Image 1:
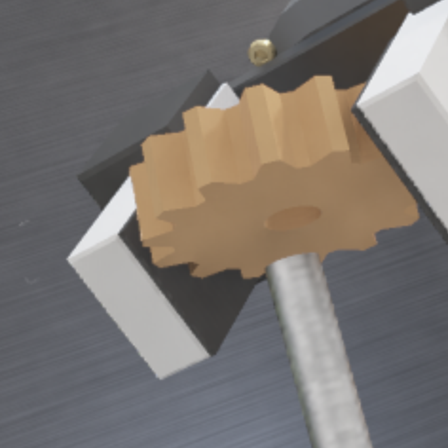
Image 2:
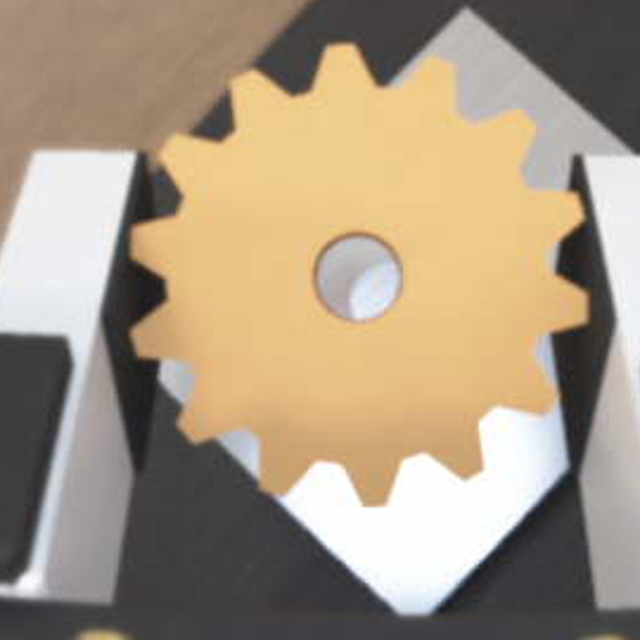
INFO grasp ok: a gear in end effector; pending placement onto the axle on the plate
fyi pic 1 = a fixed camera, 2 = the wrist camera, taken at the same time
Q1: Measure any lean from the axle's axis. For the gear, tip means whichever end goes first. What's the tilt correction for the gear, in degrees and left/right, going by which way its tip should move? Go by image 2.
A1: 2° right
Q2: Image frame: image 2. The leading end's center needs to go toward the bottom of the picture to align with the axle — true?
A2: yes
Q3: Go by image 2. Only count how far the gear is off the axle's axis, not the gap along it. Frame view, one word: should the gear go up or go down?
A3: down
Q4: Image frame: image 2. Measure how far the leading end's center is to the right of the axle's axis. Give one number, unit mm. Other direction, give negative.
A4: -3
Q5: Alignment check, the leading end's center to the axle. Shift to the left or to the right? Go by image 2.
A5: right
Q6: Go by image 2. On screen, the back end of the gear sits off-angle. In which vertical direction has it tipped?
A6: Down
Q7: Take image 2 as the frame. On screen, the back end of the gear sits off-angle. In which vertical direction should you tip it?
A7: Up
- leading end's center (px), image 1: [292, 218]
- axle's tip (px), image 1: [291, 262]
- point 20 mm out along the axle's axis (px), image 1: [257, 134]
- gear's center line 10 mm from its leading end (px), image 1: [279, 156]
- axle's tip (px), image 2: [389, 300]
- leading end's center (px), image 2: [358, 278]
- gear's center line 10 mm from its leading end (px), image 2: [358, 276]
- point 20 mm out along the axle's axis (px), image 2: [385, 268]
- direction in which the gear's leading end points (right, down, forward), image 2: [0.02, 0.15, 0.99]
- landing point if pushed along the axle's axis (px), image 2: [360, 286]
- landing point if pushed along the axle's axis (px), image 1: [302, 254]
